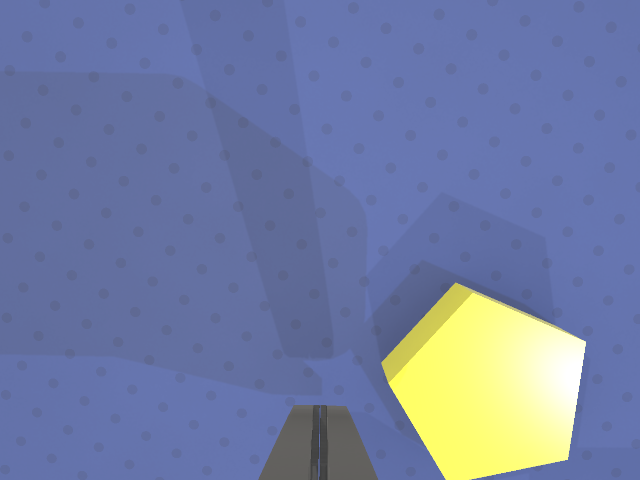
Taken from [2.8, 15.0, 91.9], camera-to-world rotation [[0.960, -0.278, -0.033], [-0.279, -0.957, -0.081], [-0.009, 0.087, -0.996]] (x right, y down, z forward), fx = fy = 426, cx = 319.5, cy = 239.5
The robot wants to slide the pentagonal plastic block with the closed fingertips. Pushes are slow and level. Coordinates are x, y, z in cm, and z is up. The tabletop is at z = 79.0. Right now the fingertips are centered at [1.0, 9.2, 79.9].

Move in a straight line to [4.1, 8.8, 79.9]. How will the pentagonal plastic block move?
It slides along with almost no turn.

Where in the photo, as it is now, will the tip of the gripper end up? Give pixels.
[426, 395]

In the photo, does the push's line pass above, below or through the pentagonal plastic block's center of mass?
Through it
